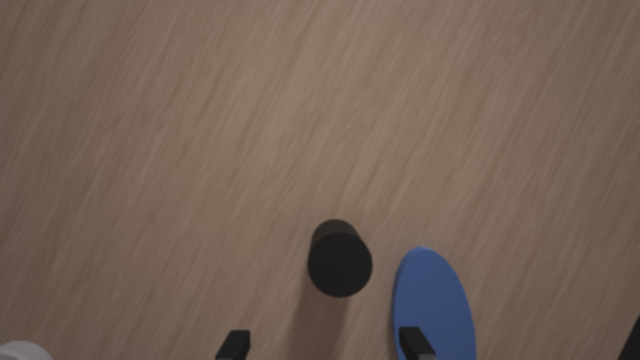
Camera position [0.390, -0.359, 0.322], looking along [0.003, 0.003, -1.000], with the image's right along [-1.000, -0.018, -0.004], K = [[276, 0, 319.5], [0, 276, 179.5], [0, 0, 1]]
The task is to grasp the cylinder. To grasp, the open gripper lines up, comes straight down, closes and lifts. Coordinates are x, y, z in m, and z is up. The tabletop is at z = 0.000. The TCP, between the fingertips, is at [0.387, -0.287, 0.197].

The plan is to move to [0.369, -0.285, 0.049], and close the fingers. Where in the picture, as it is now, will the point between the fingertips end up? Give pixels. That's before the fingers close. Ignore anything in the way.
[340, 253]

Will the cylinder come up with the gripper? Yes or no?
Yes

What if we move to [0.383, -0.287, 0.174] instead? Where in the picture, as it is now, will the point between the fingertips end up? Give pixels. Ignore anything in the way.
[331, 313]

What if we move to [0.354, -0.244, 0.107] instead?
[364, 326]

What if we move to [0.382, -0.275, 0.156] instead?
[331, 318]

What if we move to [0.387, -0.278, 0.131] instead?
[323, 295]

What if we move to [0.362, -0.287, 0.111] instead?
[355, 273]

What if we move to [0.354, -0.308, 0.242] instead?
[439, 353]

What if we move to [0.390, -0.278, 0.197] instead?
[316, 357]
